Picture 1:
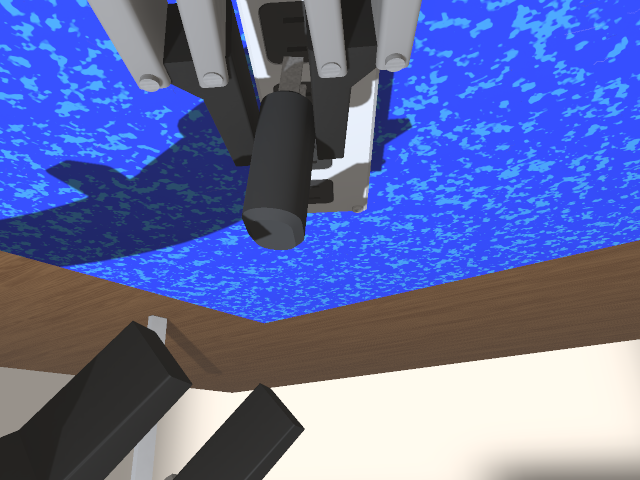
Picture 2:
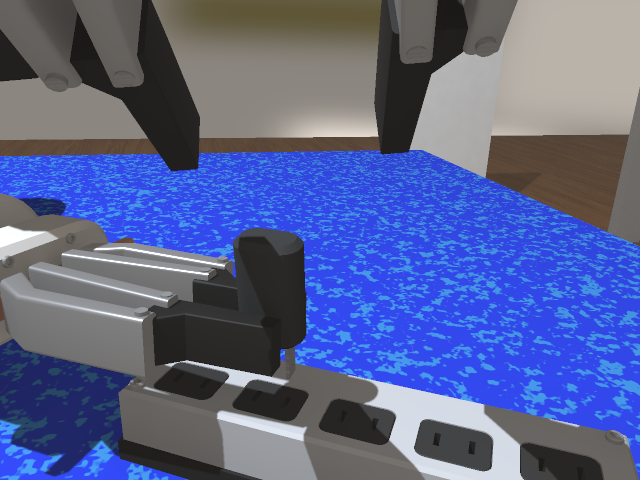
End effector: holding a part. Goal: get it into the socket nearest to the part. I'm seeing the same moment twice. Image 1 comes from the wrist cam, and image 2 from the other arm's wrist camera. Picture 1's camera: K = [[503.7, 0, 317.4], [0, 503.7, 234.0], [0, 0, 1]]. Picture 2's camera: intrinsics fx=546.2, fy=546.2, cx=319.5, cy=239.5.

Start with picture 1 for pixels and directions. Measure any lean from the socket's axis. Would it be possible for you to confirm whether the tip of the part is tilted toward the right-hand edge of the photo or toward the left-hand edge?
It is tilted toward the right-hand edge.
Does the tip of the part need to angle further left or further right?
Further left
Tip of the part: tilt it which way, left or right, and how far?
7° to the left
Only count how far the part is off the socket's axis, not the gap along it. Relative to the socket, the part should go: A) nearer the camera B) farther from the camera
A
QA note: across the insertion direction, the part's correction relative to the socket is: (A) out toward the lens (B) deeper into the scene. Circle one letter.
A
